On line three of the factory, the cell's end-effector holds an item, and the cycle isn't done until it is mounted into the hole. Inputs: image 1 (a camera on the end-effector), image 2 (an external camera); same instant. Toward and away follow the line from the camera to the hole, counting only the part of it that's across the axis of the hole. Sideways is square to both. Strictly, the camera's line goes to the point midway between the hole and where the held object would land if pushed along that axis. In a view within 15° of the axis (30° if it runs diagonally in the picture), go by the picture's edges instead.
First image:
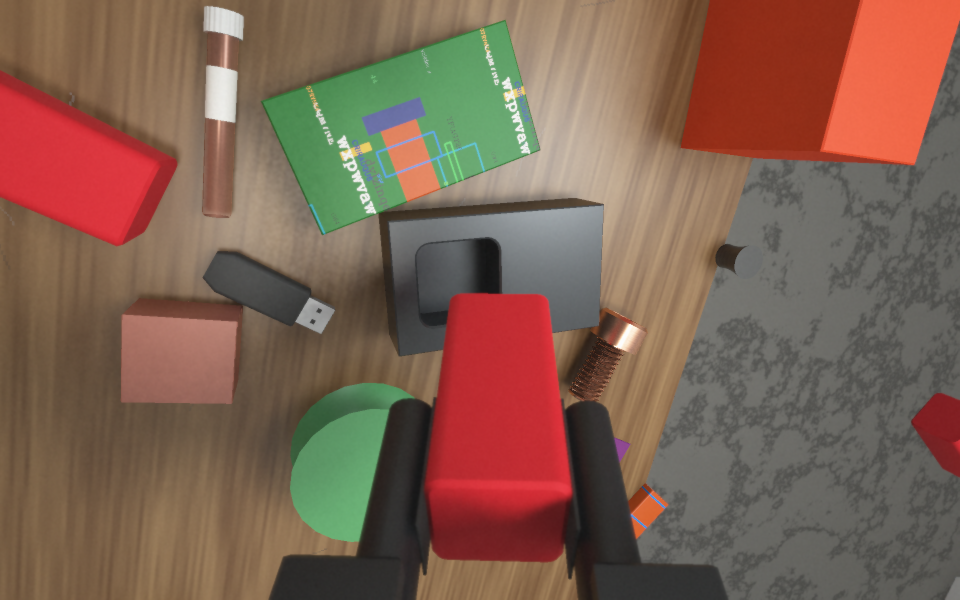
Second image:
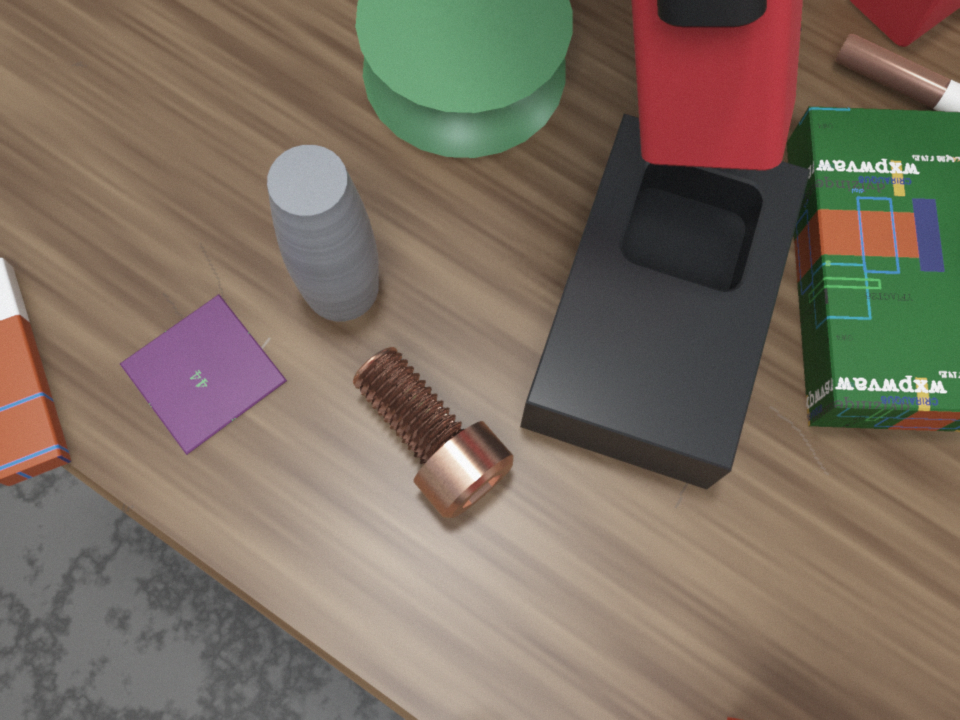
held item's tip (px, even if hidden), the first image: (498, 330)
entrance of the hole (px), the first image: (460, 283)
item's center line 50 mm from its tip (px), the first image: (497, 457)
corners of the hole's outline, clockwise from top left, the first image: (415, 245), (499, 237), (500, 317), (421, 328)
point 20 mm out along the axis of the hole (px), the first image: (475, 297)
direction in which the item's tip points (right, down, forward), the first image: [0.03, -0.59, 0.81]
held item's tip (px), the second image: (719, 130)
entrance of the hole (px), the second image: (693, 221)
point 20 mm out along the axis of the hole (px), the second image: (711, 186)
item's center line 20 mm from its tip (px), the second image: (719, 51)
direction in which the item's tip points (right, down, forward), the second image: [0.18, 0.67, 0.72]
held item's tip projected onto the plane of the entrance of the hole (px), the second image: (678, 217)
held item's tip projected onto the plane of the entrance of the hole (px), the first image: (461, 293)
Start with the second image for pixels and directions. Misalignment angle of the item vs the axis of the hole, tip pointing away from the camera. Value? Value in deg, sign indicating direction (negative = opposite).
-18
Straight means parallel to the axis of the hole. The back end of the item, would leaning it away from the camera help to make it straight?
No
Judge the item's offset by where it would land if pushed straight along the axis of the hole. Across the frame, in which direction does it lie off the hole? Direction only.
left
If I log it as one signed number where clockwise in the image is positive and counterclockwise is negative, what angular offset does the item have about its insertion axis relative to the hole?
-2°
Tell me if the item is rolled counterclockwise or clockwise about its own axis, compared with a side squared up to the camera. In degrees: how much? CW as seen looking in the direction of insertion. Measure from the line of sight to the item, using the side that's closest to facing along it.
clockwise, 9°
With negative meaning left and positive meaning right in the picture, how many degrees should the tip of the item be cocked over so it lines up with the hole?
-21°
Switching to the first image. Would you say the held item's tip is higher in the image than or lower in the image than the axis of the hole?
lower
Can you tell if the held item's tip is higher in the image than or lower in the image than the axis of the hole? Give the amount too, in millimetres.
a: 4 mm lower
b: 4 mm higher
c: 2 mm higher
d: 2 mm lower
a
